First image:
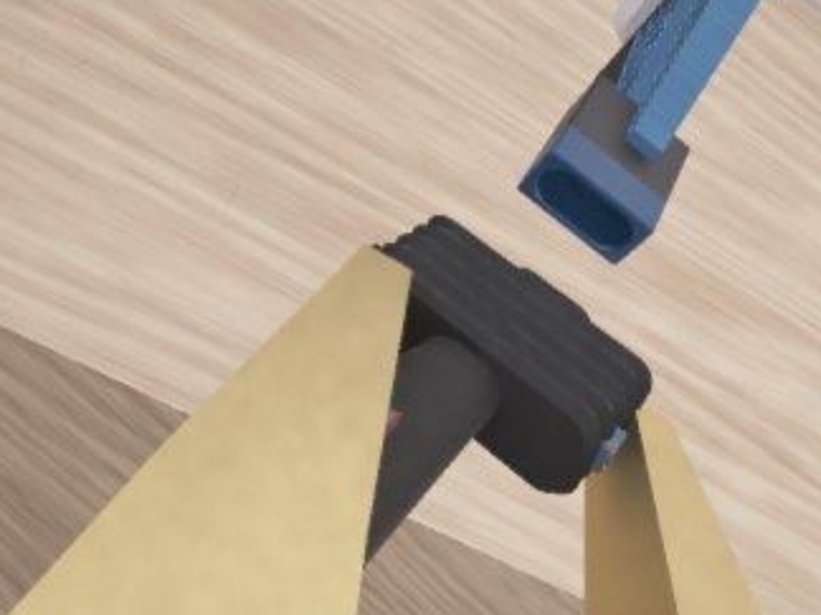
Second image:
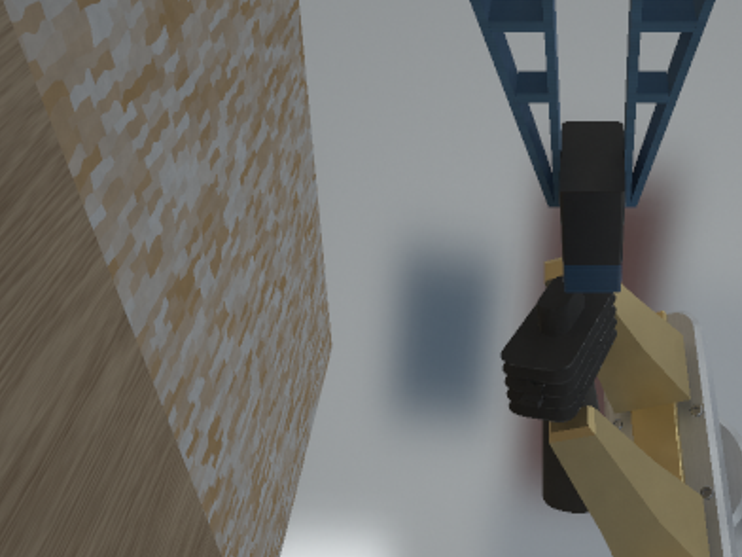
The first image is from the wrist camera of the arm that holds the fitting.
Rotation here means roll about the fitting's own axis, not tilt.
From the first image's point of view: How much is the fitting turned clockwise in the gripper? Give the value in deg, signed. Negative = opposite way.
-19
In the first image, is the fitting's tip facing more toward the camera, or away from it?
away
